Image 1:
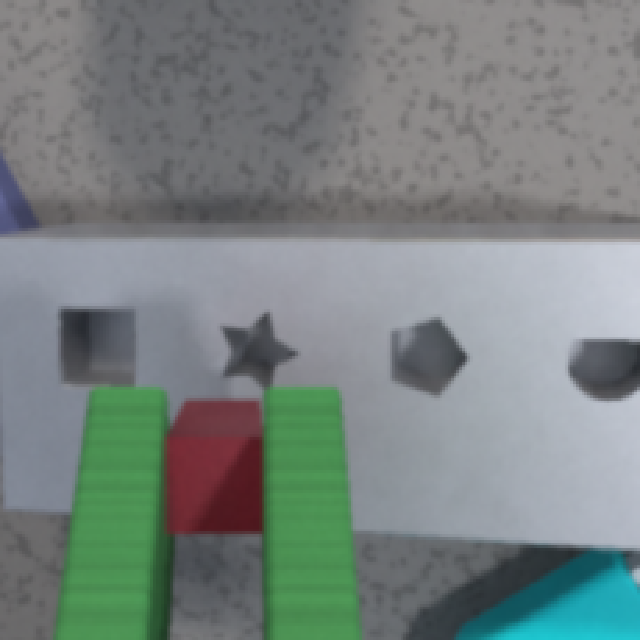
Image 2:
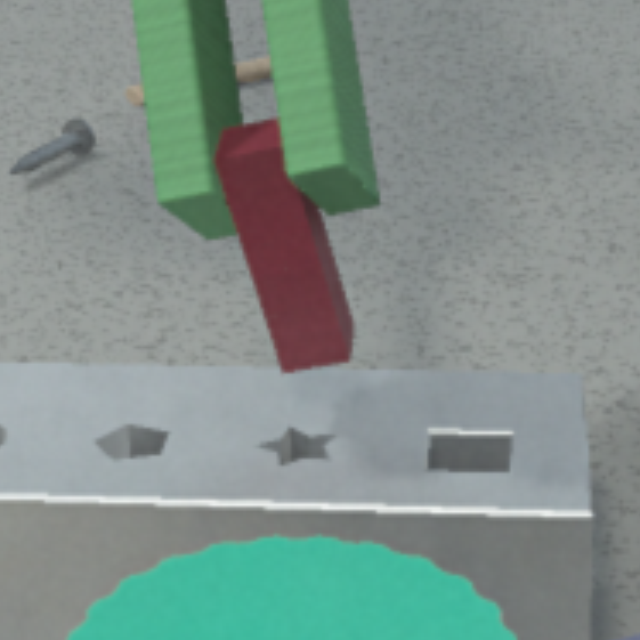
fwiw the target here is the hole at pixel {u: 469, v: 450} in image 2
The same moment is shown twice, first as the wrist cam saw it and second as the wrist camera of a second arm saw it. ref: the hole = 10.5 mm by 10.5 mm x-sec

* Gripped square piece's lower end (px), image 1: (222, 436)
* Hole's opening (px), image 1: (96, 348)
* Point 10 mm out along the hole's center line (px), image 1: (68, 361)
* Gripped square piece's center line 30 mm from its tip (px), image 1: (215, 481)
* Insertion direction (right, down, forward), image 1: [0.22, -0.13, 0.97]
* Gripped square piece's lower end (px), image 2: (319, 349)
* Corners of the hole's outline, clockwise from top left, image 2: (430, 430), (510, 432), (510, 471), (426, 469)
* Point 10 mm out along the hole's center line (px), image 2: (469, 380)
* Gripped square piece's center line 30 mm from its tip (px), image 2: (257, 150)
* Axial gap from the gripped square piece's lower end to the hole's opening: 9.8 mm
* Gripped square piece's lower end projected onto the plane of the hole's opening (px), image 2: (321, 415)
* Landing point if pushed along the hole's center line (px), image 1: (240, 418)
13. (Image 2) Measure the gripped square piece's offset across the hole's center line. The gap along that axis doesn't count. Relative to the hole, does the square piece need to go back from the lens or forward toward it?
Forward toward the lens, 10.2 mm.
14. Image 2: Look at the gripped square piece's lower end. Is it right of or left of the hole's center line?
Left
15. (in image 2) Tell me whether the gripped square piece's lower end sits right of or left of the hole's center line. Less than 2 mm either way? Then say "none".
Left
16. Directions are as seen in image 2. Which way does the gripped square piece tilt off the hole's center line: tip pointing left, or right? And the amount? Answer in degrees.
Right, 13°
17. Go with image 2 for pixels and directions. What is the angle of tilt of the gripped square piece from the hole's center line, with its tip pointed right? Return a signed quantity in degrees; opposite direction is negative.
+13
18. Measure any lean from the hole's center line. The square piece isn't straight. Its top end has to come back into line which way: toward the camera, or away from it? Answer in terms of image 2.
away
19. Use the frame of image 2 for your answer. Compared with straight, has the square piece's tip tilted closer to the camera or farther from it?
Farther from the camera.
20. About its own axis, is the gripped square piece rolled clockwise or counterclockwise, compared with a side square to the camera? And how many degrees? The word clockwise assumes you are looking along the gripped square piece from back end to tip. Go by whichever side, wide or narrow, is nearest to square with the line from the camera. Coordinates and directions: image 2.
Clockwise, 13°
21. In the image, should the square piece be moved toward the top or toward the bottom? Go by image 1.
Top
